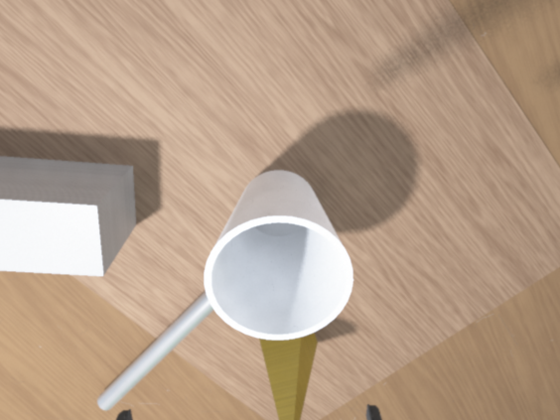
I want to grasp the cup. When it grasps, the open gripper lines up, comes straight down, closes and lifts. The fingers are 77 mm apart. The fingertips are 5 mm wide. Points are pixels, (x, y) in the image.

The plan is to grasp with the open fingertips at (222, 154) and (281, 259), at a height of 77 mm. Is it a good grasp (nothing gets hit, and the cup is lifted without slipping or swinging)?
Yes.
